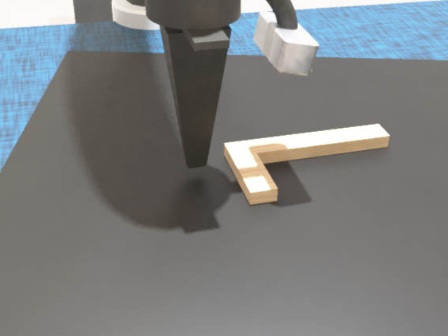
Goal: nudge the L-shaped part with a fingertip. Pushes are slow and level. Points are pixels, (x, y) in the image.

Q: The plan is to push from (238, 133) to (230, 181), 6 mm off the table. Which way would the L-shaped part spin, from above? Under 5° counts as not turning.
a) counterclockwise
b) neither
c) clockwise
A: a
